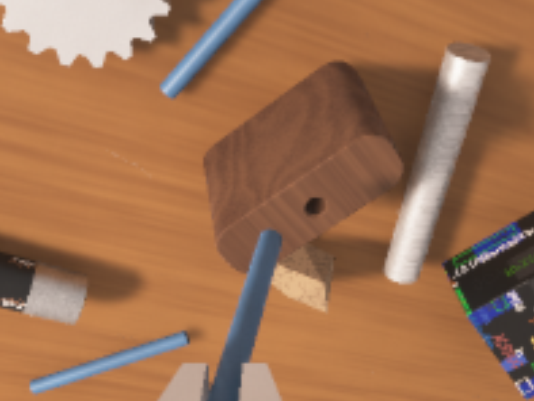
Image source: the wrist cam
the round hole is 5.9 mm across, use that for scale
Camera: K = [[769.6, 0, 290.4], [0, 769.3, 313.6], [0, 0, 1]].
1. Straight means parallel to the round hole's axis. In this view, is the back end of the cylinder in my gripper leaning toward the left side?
Yes
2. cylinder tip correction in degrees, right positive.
-15
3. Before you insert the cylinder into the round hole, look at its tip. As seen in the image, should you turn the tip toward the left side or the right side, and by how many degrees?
The left side, 15 degrees
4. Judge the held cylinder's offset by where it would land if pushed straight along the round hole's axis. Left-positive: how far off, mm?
13.7 mm
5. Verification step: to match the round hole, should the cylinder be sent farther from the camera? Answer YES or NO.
YES
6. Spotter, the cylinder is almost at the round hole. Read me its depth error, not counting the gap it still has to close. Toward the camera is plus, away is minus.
+13.5 mm
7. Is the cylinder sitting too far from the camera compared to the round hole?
No
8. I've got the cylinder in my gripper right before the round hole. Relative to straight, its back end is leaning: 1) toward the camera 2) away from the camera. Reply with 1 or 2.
1
